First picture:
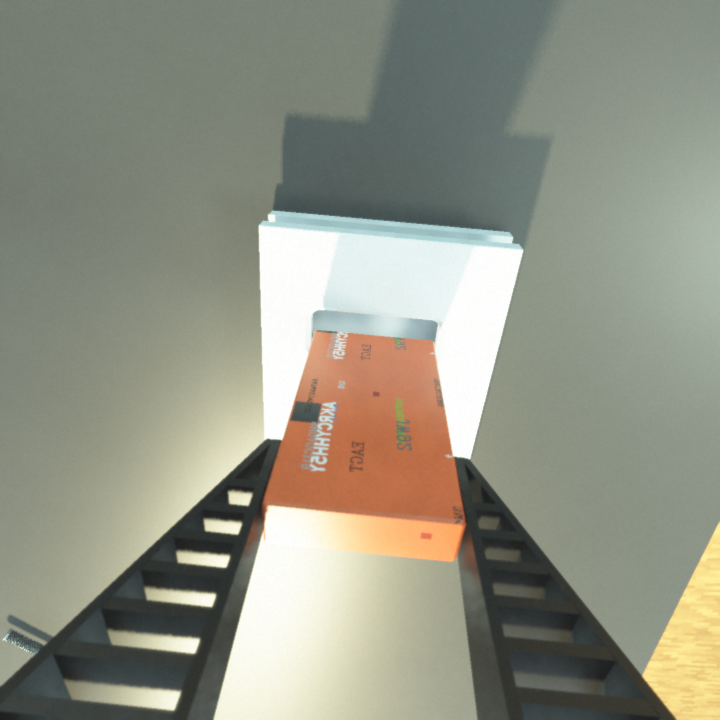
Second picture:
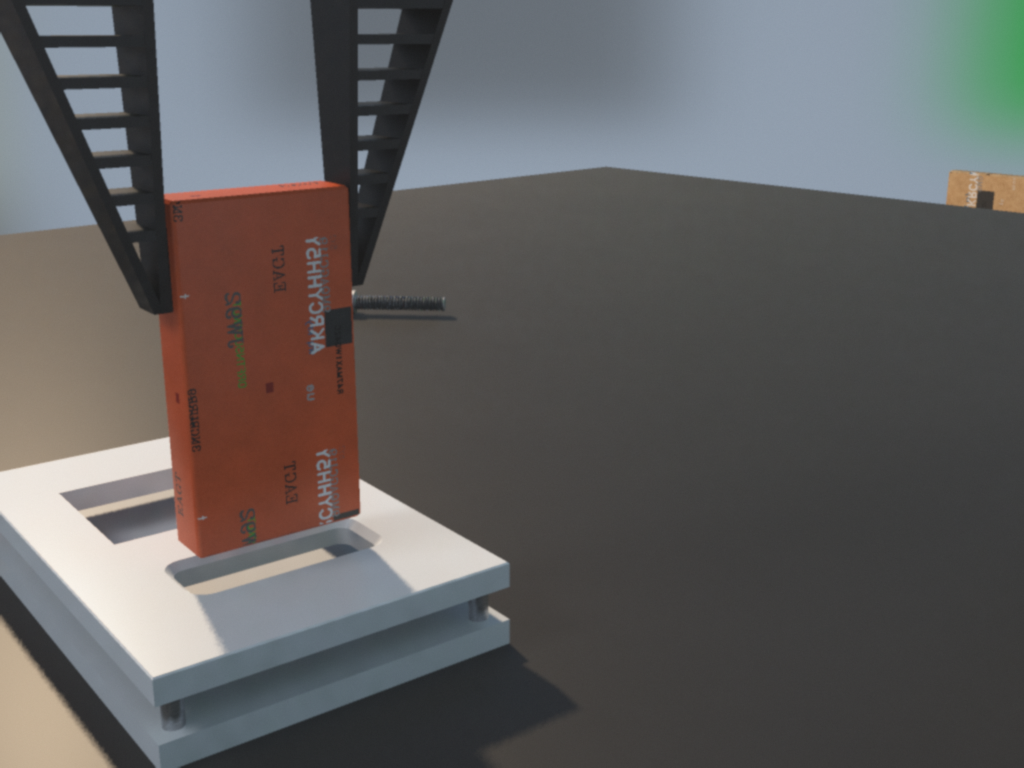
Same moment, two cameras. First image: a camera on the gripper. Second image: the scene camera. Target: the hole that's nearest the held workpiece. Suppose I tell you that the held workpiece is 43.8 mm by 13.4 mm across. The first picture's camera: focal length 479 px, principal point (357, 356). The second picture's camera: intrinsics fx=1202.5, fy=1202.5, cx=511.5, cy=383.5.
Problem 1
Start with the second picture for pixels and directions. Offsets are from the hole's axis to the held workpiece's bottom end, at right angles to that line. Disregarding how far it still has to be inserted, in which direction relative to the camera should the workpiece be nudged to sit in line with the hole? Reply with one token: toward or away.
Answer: toward
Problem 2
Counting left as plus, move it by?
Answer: -0.7 mm
